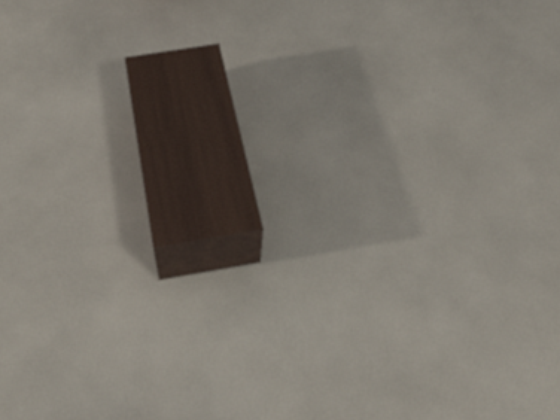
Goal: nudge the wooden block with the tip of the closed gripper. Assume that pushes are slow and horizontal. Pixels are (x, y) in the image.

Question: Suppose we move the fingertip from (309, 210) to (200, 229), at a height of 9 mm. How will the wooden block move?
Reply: It slides, and turns clockwise by about 25° (seen from above).
